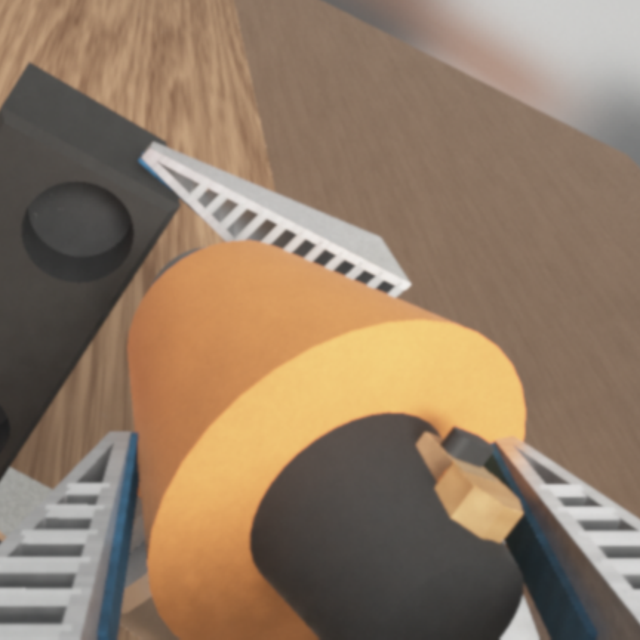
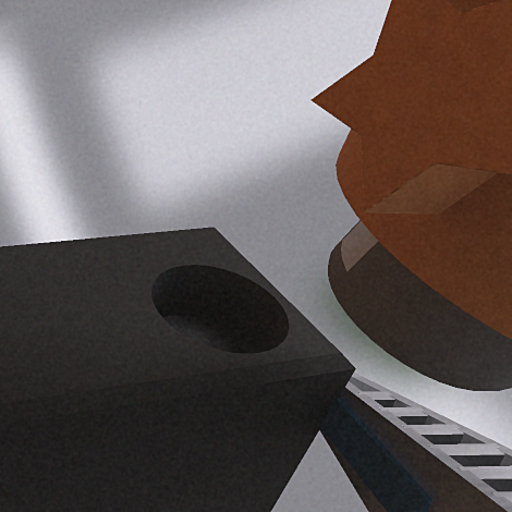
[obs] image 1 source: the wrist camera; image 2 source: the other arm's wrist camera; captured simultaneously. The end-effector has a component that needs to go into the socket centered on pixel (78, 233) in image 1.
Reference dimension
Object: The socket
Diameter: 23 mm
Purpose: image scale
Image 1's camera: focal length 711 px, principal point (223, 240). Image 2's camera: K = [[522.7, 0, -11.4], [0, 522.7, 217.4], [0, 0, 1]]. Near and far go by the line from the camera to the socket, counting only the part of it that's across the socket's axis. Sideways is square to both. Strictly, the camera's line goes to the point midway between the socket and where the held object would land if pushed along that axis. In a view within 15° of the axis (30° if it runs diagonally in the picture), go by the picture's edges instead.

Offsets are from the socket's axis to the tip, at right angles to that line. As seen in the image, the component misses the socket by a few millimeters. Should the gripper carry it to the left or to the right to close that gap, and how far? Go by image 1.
To the left, 23.4 mm
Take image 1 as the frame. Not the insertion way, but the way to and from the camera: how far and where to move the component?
6.8 mm closer to the camera
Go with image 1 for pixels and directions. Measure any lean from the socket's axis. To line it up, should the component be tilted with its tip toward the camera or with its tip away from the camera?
Tilt it 2° with its tip away from the camera.
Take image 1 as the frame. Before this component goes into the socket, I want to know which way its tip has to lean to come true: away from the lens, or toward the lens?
Away from the lens
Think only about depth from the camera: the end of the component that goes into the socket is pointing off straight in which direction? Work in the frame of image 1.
Toward the camera
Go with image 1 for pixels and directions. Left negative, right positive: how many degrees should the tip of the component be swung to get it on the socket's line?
14°
